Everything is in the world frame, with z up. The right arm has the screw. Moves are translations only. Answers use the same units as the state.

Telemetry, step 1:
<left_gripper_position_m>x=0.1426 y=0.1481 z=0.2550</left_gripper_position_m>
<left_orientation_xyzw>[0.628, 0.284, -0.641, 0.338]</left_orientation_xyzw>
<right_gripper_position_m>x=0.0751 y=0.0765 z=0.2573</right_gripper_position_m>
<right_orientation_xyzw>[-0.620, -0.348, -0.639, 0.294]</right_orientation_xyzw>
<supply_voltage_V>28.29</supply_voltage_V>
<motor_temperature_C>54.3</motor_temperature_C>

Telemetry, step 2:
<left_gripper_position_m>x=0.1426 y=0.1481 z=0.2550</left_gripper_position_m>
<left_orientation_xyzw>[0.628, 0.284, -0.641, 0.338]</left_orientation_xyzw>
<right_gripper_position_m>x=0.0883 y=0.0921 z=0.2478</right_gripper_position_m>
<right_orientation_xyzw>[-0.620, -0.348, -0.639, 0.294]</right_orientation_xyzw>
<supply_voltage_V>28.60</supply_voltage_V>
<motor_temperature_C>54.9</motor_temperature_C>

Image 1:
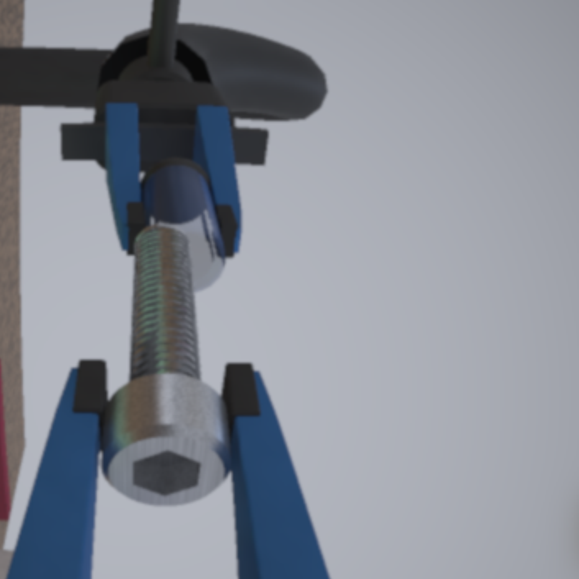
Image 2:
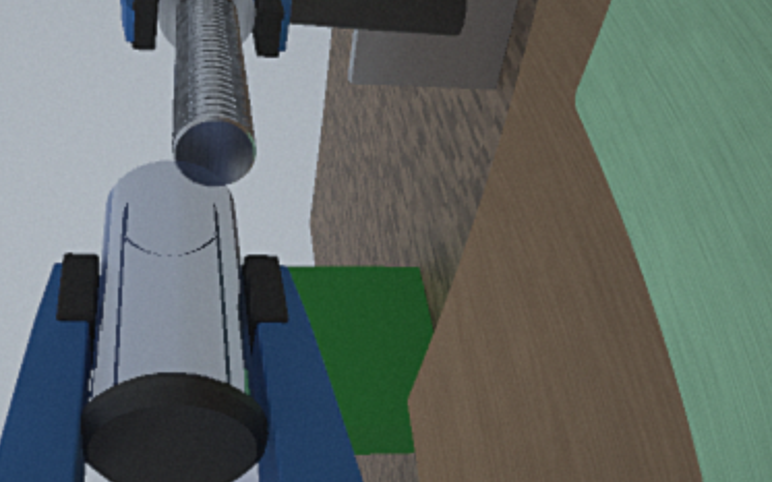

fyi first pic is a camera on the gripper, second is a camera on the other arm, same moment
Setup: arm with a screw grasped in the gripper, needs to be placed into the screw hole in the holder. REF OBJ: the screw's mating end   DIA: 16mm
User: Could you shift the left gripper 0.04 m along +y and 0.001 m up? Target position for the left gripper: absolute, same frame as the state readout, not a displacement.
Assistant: x=0.1426 y=0.1881 z=0.2560
